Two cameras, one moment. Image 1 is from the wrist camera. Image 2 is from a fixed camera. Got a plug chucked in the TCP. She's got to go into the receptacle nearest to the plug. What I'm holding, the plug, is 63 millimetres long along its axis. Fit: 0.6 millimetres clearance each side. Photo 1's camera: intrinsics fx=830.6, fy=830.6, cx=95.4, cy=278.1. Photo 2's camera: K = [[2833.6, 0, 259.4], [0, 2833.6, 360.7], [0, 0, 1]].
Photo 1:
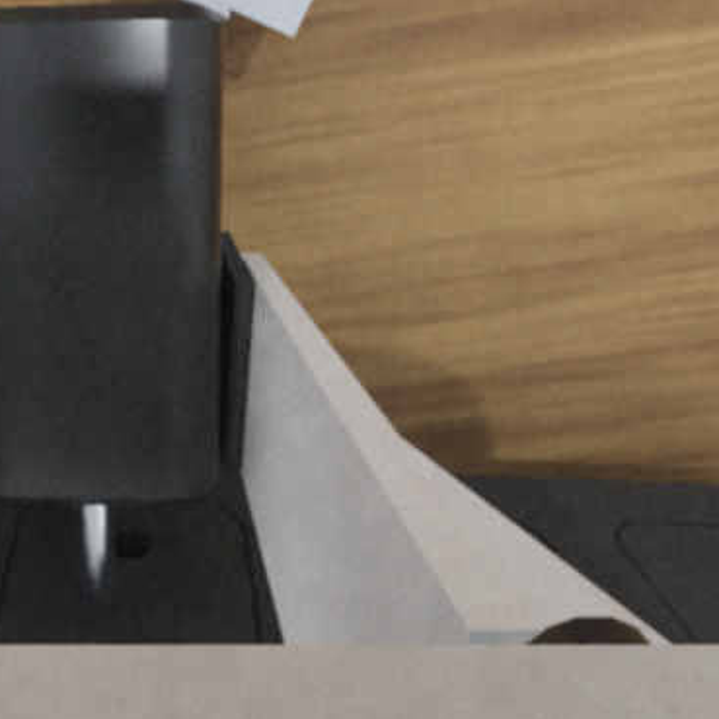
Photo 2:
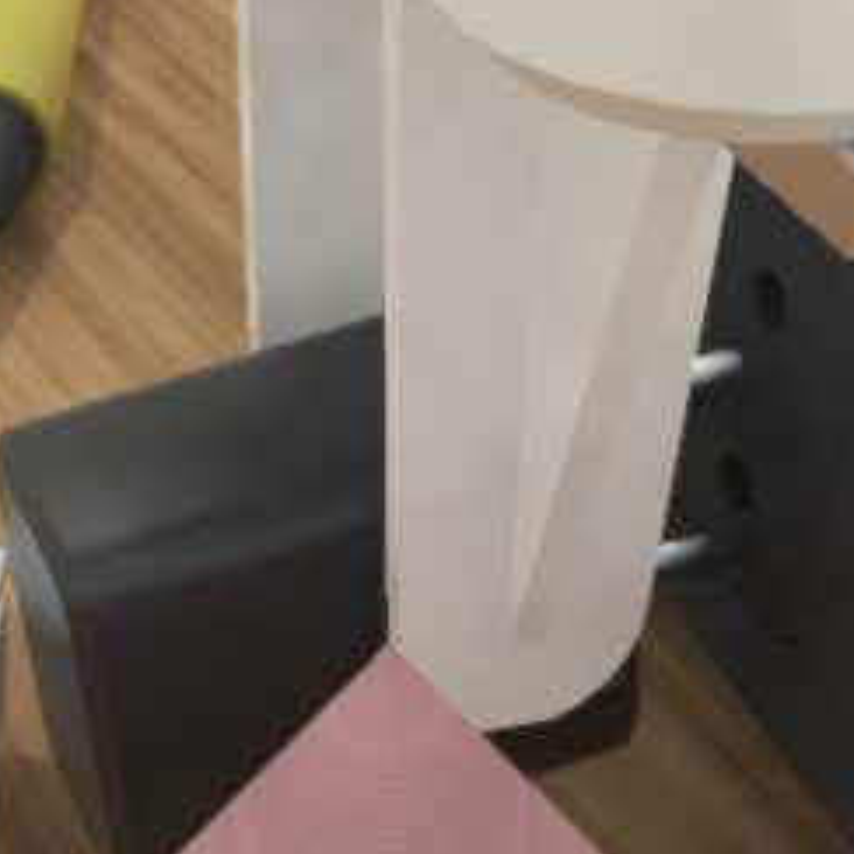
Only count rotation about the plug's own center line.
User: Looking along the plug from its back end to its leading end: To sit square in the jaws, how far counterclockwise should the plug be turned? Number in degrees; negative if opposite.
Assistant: 4

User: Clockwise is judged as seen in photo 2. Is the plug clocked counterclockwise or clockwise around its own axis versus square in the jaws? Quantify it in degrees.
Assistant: 4 degrees clockwise
